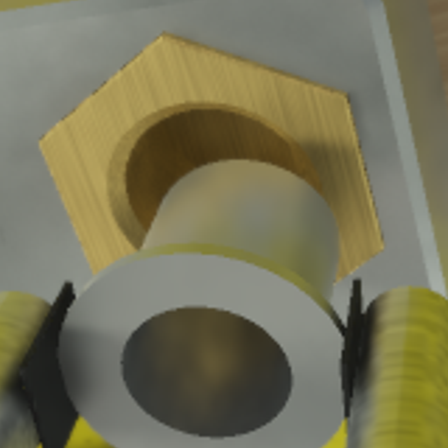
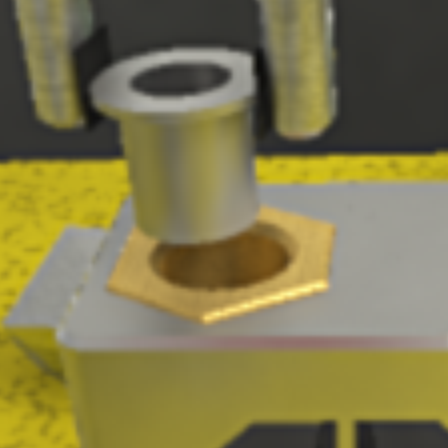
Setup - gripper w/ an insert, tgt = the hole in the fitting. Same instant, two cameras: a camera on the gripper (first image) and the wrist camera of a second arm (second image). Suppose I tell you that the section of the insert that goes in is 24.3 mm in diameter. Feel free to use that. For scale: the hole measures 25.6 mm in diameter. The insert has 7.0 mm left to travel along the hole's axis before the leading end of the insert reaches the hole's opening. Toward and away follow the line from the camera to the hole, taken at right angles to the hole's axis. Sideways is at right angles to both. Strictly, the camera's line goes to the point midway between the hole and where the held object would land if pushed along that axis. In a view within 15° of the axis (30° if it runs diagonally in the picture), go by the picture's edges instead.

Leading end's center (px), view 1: [248, 239]
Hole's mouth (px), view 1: [215, 199]
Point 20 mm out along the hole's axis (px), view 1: [184, 283]
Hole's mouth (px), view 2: [224, 253]
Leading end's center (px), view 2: [197, 214]
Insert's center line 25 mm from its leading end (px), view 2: [182, 92]
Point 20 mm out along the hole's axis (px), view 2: [213, 158]
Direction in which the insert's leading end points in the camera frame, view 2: [0.05, 0.85, 0.53]
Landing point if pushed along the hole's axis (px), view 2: [201, 246]
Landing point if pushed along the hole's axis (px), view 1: [257, 211]
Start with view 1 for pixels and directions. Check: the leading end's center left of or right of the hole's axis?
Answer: Right
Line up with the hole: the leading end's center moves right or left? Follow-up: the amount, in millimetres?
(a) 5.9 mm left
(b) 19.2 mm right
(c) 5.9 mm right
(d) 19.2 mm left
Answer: a
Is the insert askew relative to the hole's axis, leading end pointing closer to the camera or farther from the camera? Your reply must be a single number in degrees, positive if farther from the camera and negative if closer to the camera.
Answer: 0
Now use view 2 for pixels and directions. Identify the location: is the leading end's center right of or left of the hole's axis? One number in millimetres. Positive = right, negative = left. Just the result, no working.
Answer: -4.3
